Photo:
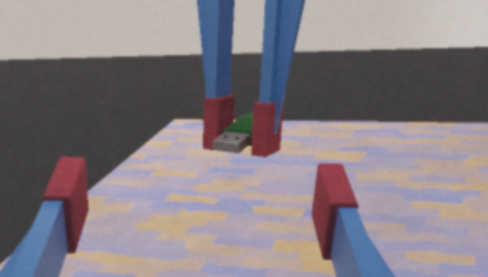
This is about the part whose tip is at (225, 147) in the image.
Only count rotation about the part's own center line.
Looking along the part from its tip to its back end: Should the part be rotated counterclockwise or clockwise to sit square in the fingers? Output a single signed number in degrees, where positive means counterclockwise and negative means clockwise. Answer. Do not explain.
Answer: -0.5
